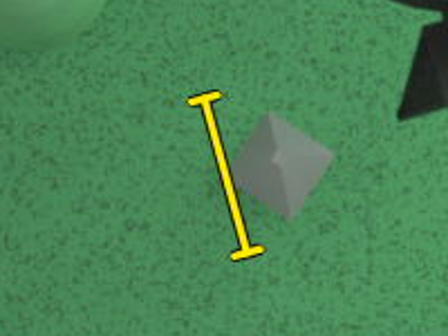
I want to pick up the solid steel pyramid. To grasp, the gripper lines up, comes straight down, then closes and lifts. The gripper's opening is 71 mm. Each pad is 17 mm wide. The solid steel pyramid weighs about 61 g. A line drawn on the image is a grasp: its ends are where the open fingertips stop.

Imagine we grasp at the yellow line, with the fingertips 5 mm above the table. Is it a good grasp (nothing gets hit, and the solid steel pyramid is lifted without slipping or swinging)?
No
